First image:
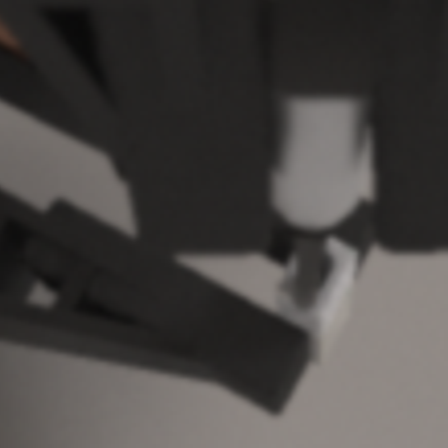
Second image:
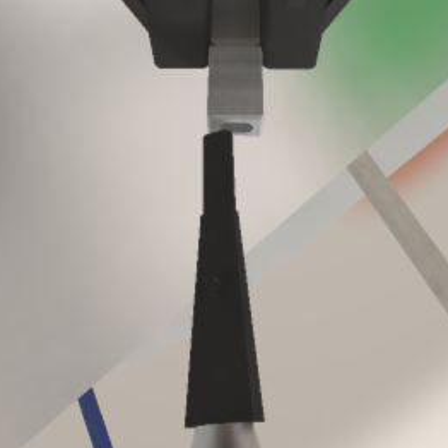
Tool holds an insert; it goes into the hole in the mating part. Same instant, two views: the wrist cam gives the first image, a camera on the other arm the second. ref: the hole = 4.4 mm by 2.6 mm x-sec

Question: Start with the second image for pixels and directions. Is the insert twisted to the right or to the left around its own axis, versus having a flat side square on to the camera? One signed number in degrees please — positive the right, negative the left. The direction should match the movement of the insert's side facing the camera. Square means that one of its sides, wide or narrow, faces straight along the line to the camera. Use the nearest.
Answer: -27
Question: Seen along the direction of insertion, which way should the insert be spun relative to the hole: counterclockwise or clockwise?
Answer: It should be spun clockwise.
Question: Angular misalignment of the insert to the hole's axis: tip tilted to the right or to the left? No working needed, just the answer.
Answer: Left
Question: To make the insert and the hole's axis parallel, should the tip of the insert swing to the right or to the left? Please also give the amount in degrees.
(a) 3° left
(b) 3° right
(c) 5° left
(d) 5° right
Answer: b
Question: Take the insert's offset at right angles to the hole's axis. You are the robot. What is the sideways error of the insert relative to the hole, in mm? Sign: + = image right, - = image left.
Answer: -2 mm
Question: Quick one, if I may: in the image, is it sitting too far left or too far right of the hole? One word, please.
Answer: left
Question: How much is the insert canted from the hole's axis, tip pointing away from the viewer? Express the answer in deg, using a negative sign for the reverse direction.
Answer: 0
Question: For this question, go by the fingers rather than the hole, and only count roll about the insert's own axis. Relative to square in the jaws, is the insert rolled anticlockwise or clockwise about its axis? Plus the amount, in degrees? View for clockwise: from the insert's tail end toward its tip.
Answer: 2° clockwise
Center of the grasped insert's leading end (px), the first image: [305, 290]
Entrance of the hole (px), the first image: [315, 271]
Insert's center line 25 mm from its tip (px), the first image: [312, 204]
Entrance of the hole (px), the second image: [235, 127]
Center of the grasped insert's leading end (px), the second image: [217, 135]
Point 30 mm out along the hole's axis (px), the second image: [233, 443]
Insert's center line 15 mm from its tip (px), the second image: [220, 268]
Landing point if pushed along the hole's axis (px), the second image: [217, 128]
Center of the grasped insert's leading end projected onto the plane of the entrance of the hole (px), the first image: [306, 292]
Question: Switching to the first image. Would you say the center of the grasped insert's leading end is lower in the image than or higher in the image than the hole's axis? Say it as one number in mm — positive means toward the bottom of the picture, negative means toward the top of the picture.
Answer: 2
